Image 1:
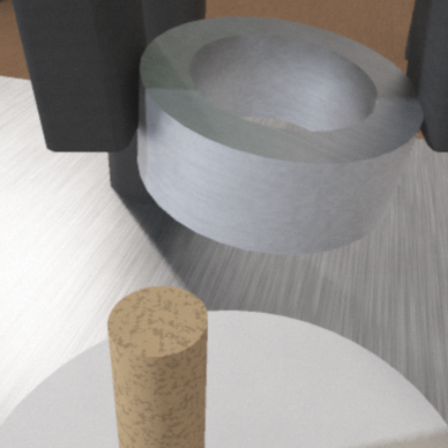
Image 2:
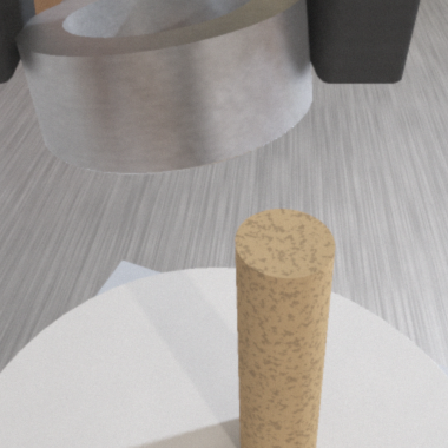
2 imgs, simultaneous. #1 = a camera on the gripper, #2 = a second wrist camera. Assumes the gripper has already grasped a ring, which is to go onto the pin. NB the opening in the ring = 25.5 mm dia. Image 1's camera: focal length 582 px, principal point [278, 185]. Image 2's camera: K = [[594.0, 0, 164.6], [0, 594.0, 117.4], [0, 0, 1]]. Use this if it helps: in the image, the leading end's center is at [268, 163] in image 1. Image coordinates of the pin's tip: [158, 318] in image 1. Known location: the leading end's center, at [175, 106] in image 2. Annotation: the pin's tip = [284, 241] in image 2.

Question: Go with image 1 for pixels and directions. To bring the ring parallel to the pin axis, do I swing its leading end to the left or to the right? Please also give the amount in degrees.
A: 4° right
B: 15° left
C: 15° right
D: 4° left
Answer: A
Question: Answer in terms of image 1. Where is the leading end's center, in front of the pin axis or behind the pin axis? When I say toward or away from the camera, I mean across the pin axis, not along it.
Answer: Behind
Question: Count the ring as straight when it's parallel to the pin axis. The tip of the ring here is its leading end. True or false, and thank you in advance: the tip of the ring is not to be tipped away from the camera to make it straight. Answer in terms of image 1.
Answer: True
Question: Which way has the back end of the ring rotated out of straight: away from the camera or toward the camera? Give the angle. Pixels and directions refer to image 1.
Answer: Toward the camera, 8°
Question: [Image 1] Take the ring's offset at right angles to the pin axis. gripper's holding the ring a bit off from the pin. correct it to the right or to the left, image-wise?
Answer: to the left
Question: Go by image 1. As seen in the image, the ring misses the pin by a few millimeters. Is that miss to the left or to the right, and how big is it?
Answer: To the right, 16.8 mm
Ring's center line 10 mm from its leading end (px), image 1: [279, 106]
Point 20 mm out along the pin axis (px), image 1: [155, 223]
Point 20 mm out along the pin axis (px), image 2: [287, 145]
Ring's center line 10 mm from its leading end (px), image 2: [163, 39]
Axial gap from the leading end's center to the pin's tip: 30.2 mm
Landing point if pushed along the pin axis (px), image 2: [188, 259]
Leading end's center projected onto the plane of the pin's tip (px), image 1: [255, 312]
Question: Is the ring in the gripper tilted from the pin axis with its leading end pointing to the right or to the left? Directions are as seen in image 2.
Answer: Right
